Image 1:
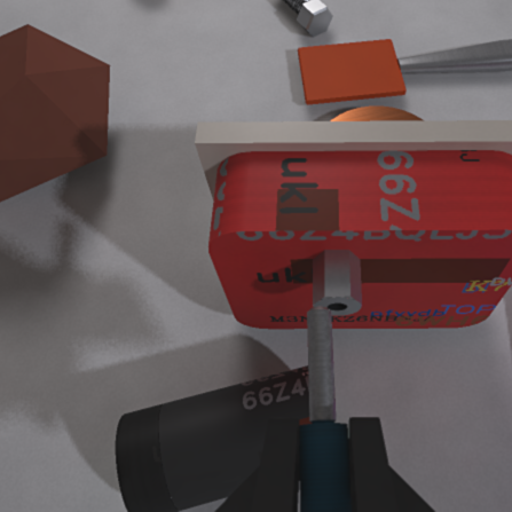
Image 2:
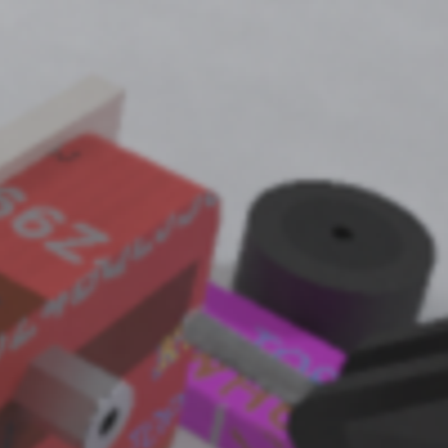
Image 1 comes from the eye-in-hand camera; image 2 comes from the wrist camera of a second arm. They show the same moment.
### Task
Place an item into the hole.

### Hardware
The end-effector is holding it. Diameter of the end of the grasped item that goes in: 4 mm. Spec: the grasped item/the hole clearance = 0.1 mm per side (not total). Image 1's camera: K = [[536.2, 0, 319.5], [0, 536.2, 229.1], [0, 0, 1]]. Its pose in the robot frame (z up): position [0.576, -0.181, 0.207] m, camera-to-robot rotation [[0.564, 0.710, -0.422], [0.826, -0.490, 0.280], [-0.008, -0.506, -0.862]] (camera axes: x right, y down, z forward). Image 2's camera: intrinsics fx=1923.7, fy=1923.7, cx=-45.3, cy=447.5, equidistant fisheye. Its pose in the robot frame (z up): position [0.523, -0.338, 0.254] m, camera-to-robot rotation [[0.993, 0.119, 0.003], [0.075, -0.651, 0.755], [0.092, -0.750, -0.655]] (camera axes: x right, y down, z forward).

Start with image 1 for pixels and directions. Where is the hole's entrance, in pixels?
(337, 306)
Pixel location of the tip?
(319, 308)
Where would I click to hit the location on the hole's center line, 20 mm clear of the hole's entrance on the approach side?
(339, 404)
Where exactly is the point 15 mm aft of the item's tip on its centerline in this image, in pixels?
(322, 404)
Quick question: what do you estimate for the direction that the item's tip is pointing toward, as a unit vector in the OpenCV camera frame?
[-0.04, -0.91, 0.42]
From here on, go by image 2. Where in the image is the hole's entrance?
(108, 421)
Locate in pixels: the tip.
(188, 323)
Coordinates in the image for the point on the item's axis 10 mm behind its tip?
(261, 368)
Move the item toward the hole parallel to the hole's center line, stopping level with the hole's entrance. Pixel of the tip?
(118, 286)
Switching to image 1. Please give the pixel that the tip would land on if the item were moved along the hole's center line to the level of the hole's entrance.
(318, 256)
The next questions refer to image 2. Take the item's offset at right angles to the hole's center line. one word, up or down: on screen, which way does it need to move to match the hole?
down
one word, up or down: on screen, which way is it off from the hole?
up
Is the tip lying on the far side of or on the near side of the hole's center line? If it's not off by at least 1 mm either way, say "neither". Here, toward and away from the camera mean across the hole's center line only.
near side
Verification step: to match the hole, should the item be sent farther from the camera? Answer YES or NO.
YES
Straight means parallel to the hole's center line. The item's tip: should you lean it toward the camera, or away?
away
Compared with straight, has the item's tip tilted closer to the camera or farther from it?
Closer to the camera.
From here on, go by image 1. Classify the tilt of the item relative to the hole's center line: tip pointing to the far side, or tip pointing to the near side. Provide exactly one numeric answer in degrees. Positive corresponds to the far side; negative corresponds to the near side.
-6
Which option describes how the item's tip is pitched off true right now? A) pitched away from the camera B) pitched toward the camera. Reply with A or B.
B
